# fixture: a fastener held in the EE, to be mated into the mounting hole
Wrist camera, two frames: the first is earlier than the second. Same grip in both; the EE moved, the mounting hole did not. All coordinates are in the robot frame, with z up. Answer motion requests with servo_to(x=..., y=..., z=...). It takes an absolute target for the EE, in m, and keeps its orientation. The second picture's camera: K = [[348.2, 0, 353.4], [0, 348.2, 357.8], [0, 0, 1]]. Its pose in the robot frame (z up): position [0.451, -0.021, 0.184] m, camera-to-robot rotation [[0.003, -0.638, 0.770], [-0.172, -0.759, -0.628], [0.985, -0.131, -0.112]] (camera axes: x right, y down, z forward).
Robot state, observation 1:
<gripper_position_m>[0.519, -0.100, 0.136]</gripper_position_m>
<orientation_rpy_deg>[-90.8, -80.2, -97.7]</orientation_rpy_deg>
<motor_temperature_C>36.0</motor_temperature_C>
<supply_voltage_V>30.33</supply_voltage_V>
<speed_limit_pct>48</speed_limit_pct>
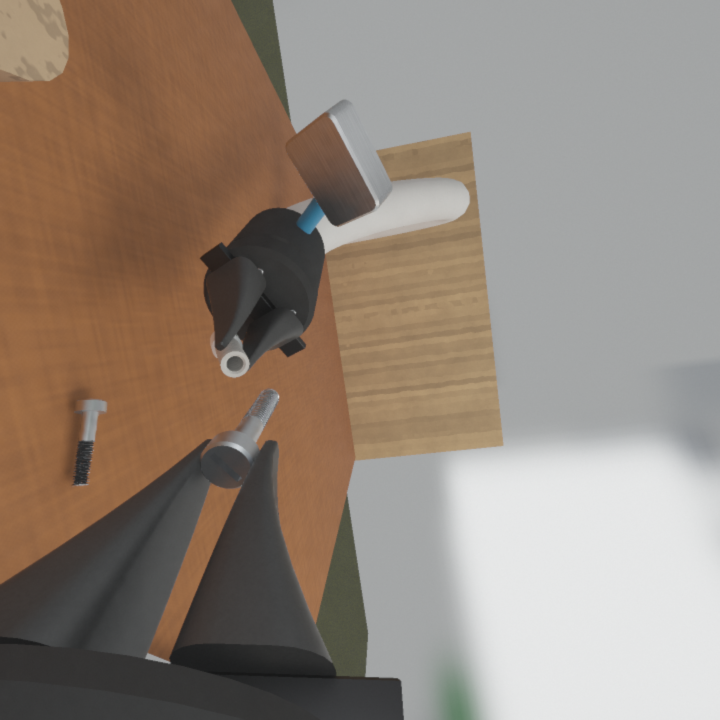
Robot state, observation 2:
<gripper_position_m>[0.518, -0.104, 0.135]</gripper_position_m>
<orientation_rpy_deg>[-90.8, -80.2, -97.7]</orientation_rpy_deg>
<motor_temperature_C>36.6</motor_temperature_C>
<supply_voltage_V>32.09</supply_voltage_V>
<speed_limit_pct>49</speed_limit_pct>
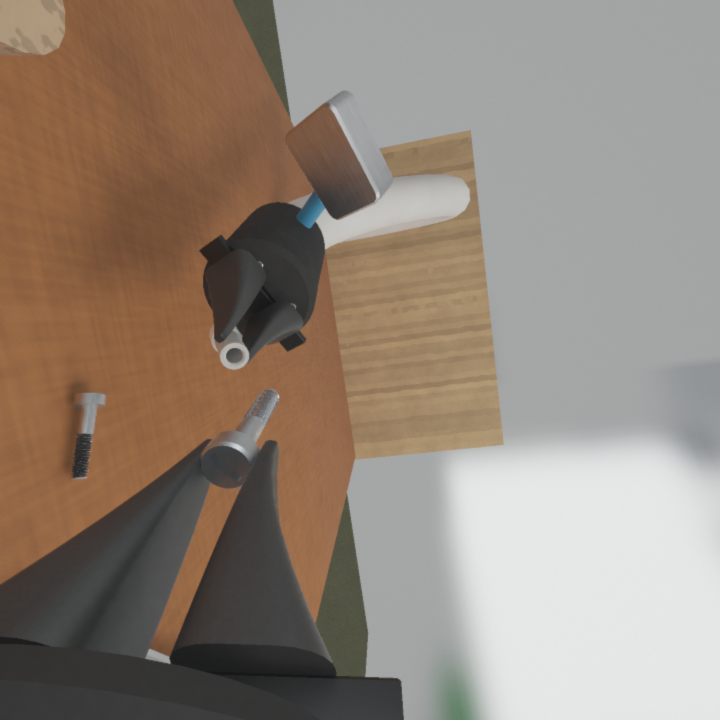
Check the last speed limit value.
49%

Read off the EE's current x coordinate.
0.518

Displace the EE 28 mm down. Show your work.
Now at [0.518, -0.104, 0.135]
Move by [0.000, 0.000, -0.028]
x: 0.518 + 0.000 = 0.518
y: -0.104 + 0.000 = -0.104
z: 0.135 - 0.028 = 0.107
Answer: servo_to(x=0.518, y=-0.104, z=0.107)

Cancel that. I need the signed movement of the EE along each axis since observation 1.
[-0.001, -0.004, -0.001]
